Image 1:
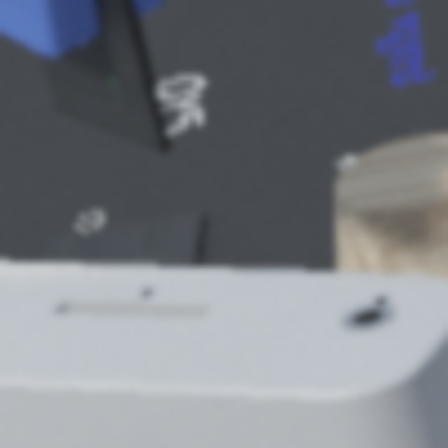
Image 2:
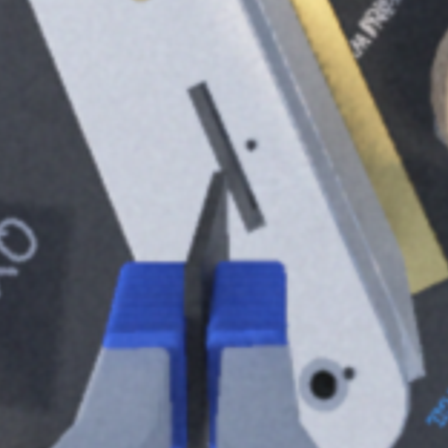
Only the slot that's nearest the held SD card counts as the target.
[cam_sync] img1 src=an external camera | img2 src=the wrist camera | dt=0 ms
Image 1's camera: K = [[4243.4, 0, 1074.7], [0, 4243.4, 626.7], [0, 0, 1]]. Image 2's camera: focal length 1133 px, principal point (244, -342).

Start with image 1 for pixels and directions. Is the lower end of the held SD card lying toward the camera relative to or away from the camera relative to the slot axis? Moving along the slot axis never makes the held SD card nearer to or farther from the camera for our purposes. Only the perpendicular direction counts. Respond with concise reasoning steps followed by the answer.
Image 1: leading end at (113, 130), slot at (132, 309)
Image 2: leading end at (222, 257), slot at (226, 156)
Let g be the gap along the axis, d the offset away from image 1's camera, and s the offset to the right in image 1
s ≈ 4.7 mm
In image 1 it looks 25.3 mm out along the axis: 0.9 g + 0.44 d = 25.3
In image 2 it looks 12.7 mm out along the axis: 0.27 g - 0.94 d + 0.21 s = 12.7
Solving: g = 30.0 mm, d = -3.8 mm
Answer: Toward
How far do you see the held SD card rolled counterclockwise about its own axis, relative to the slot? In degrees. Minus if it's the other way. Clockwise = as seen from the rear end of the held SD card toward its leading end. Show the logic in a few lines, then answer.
Across its leading end, its midline runs from (108, 133) to (119, 127)
Matched to the slot, that would run from (110, 133) to (117, 126)
So it's rolled about 23° clockwise
Answer: -23
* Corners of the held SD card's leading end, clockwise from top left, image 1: (55, 112), (66, 106), (173, 148), (162, 155)
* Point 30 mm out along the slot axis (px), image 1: (79, 128)
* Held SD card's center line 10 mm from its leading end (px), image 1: (97, 68)
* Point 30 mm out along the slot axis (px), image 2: (208, 214)
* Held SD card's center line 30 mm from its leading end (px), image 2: (196, 368)
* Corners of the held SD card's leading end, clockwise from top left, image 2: (213, 170), (227, 170), (232, 345), (217, 345)
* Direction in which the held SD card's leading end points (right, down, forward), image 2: [0.08, 0.09, 0.99]
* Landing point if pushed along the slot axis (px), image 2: (238, 191)
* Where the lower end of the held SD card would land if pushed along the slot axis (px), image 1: (167, 312)
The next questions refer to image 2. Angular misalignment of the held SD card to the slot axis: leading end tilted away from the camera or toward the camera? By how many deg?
Toward, 4 degrees
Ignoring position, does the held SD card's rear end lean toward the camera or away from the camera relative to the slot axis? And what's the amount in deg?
Away, 4 degrees
